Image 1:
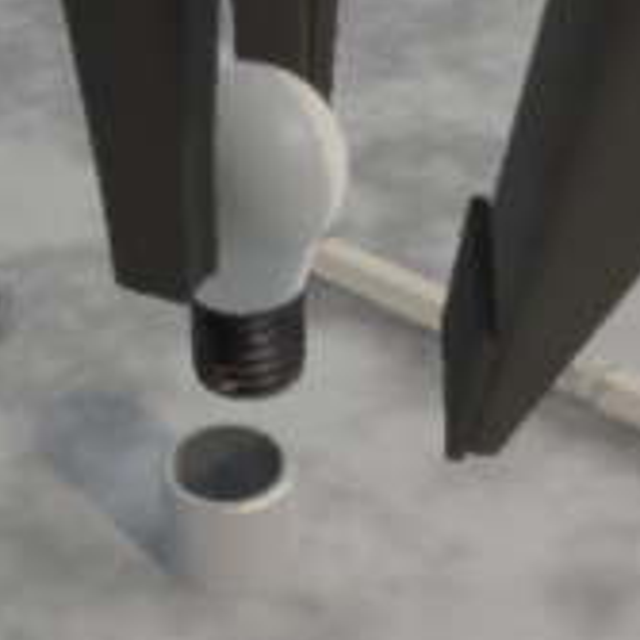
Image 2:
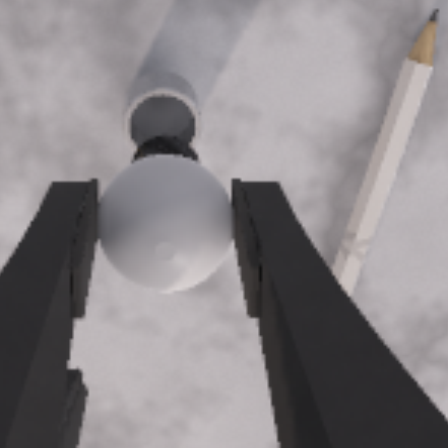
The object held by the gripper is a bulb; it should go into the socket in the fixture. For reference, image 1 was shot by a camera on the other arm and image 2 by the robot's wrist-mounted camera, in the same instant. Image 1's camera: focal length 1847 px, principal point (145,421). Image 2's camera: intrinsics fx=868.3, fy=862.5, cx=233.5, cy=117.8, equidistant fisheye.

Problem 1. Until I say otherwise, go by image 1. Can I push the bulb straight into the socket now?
No. Shift the bulb 3 mm to the left and 1 mm further from the camera. Then slide it straight in.

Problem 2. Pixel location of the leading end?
(249,366)

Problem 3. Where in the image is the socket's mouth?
(227,462)

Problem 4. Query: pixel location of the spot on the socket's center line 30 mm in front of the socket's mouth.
(219,275)

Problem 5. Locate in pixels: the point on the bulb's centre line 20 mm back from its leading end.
(244,233)

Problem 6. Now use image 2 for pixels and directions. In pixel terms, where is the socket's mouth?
(162,126)

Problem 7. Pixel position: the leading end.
(165,166)

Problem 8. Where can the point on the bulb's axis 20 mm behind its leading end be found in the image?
(165,203)

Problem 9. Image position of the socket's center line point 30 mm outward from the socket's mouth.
(165,172)

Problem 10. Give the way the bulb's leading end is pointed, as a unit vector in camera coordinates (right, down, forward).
[-0.08, -0.27, 0.96]

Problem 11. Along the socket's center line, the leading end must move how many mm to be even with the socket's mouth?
17 mm

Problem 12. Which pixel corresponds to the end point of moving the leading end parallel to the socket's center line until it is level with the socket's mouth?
(163,141)

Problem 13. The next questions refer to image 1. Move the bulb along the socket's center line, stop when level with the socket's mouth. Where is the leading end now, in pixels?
(251,468)
